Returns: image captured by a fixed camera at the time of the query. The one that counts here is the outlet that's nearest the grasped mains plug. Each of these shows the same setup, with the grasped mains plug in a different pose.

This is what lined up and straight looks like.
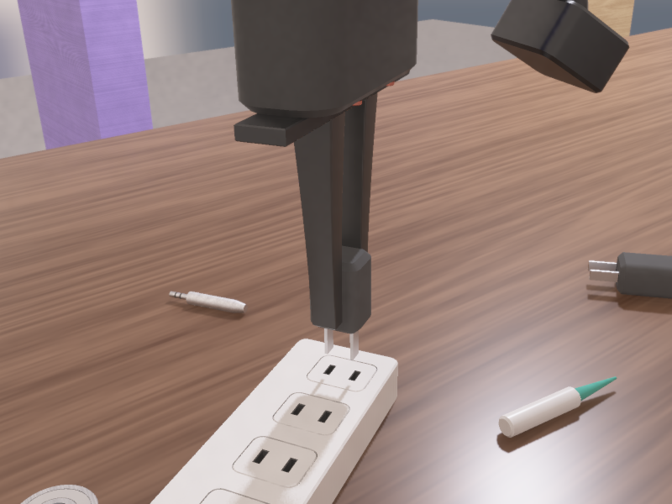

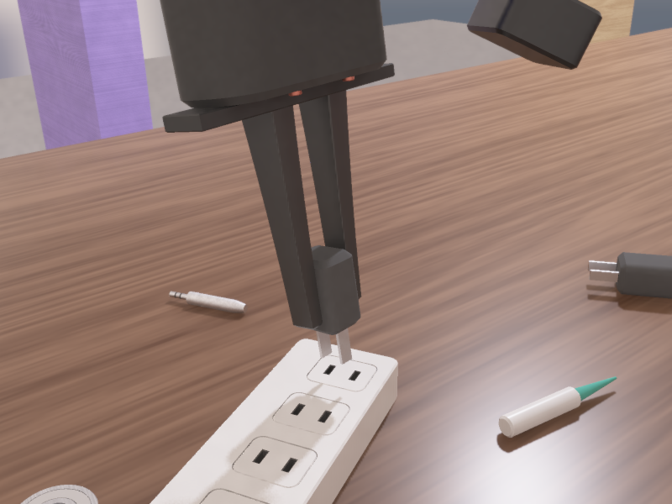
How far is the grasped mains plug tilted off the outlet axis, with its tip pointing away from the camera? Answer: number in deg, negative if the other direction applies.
-7
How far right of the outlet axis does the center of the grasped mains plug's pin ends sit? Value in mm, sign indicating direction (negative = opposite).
-2.5
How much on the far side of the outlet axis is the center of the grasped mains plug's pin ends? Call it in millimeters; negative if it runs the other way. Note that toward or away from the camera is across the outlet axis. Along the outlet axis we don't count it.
-4.8
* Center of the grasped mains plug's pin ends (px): (336,358)
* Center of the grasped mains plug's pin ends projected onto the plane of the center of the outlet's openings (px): (336,378)

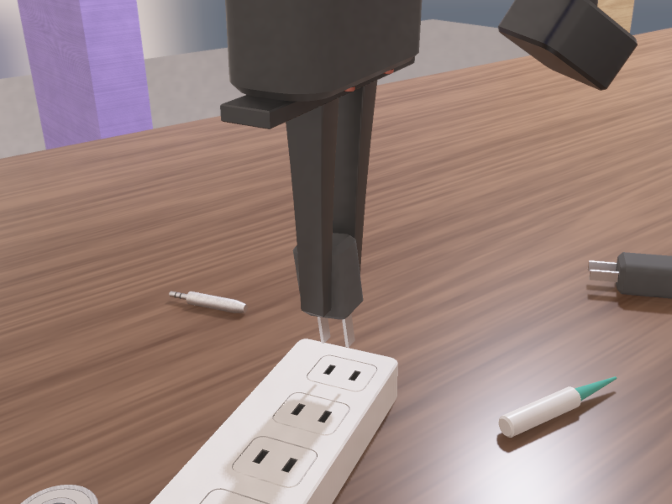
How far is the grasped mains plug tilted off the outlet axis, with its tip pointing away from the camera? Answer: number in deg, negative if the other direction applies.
-3
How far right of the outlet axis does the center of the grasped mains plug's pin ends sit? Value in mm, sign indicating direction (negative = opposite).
-1.5
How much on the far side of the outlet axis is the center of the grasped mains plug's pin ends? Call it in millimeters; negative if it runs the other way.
0.7
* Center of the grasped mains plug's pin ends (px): (338,342)
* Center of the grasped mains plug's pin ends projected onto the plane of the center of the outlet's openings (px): (338,371)

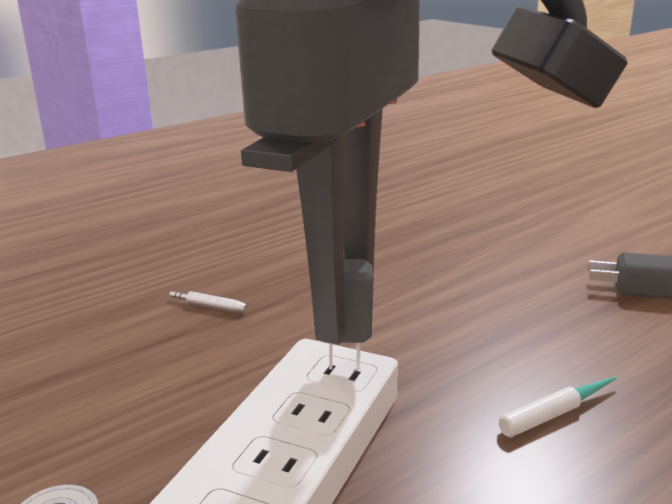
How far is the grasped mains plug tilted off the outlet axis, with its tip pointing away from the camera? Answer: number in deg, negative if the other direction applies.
-3
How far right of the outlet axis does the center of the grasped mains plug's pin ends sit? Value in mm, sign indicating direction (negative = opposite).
1.1
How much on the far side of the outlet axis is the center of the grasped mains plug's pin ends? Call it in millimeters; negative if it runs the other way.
2.0
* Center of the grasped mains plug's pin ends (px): (344,366)
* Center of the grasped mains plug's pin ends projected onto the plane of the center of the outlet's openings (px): (344,370)

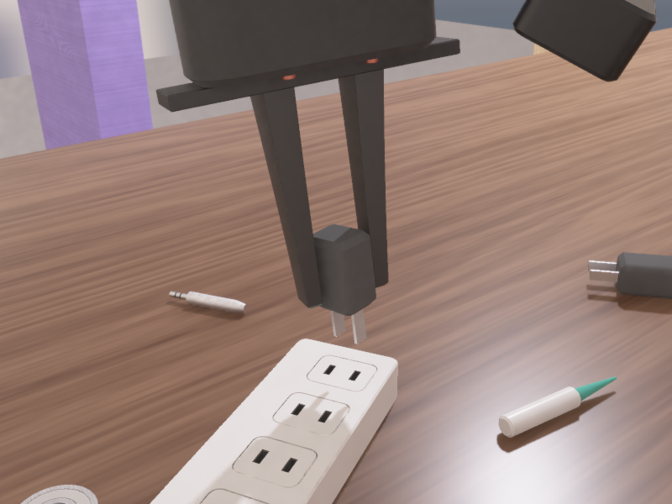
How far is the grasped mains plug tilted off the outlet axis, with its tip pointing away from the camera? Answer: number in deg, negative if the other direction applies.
-2
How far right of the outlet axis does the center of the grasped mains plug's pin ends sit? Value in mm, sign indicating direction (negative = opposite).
3.9
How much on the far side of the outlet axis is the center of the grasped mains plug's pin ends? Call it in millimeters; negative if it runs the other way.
-1.7
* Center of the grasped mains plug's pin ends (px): (350,337)
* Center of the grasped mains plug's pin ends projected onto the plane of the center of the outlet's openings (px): (350,374)

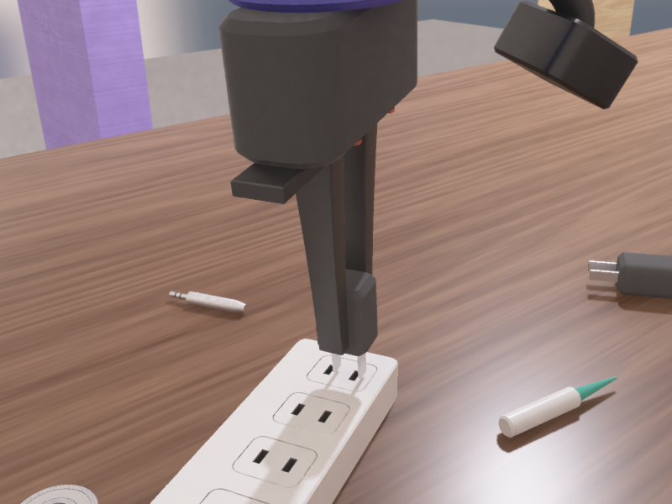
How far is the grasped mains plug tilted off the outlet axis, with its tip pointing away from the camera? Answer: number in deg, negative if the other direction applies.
5
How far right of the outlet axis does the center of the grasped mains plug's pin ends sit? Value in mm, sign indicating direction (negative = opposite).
3.5
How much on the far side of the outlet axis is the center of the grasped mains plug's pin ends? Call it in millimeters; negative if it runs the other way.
-2.0
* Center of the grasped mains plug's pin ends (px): (349,371)
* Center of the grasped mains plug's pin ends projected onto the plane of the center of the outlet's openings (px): (349,374)

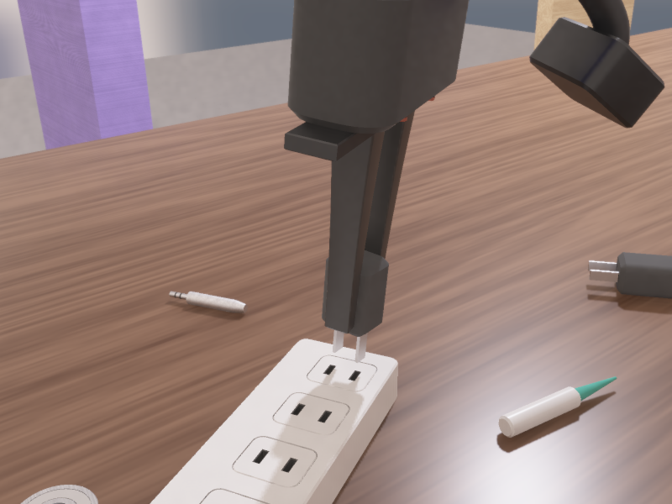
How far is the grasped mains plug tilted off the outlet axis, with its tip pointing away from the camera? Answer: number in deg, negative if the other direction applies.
0
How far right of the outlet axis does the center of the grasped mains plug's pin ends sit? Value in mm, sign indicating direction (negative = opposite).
3.1
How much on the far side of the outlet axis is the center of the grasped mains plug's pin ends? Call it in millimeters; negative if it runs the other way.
4.1
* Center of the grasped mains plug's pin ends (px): (348,355)
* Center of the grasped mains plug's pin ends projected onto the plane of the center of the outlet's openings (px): (348,367)

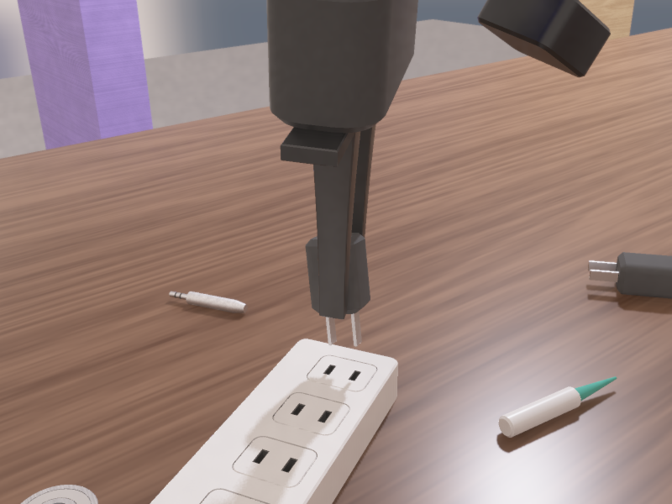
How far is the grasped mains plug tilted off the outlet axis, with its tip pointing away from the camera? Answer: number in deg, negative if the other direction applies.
-14
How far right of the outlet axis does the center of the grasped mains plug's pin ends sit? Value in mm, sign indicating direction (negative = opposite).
1.7
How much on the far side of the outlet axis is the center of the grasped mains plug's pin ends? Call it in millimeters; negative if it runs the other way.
4.6
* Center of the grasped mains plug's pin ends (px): (345,344)
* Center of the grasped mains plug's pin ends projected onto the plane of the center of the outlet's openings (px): (345,366)
